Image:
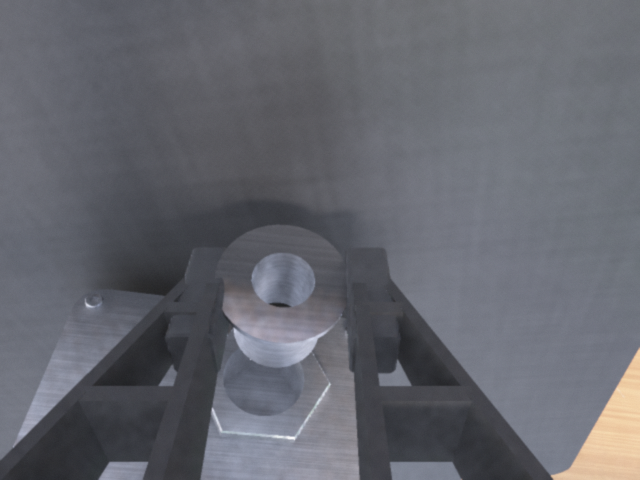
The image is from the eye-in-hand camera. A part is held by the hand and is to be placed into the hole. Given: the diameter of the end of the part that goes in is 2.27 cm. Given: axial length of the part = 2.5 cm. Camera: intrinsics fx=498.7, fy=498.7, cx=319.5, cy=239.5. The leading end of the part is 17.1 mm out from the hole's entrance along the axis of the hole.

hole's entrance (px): (264,376)
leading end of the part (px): (277,326)
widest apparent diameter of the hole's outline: 81 px
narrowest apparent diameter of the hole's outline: 75 px
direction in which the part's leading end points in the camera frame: [-0.13, 0.57, 0.81]
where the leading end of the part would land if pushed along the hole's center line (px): (269,357)
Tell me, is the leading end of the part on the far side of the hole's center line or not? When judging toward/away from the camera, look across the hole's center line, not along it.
yes
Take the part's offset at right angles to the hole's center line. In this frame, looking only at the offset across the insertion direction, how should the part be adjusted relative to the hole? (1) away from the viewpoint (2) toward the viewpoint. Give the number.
2
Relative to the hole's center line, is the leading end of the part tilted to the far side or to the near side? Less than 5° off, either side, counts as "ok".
far side
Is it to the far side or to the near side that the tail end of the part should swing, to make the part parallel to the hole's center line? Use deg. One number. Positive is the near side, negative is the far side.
-8
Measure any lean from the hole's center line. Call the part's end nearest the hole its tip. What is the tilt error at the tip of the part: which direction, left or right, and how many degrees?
Right, 2°
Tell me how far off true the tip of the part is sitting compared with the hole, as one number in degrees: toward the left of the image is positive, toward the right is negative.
-2°
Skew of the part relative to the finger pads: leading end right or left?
left
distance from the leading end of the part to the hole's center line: 6.1 mm
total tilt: 8°
